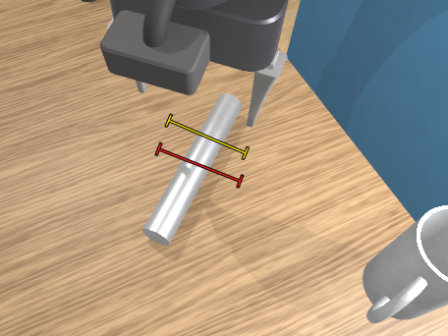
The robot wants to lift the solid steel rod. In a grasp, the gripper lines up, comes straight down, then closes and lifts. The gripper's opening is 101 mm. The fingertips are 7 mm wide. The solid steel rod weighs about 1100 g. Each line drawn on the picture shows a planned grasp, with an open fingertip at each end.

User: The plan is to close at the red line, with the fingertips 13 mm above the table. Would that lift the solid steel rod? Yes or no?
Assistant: Yes
